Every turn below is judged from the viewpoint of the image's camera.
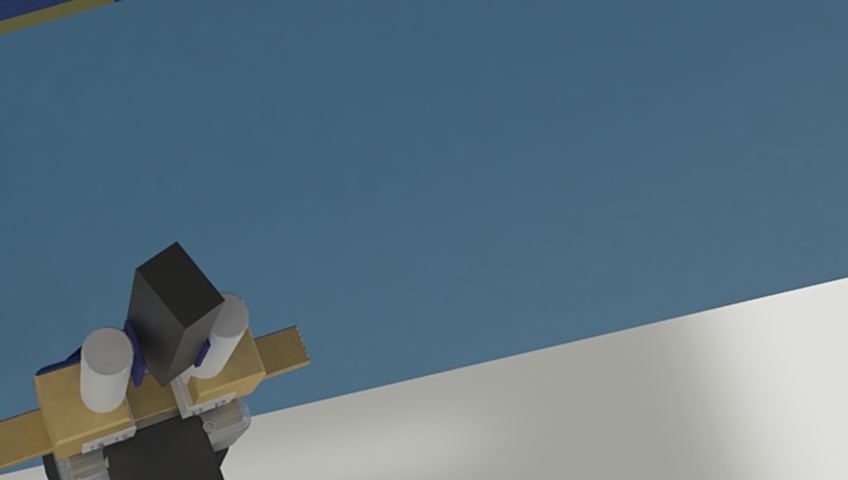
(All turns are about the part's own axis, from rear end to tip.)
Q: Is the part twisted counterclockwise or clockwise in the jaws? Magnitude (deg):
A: 19.4 degrees counterclockwise
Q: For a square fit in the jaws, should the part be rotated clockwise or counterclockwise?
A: Clockwise
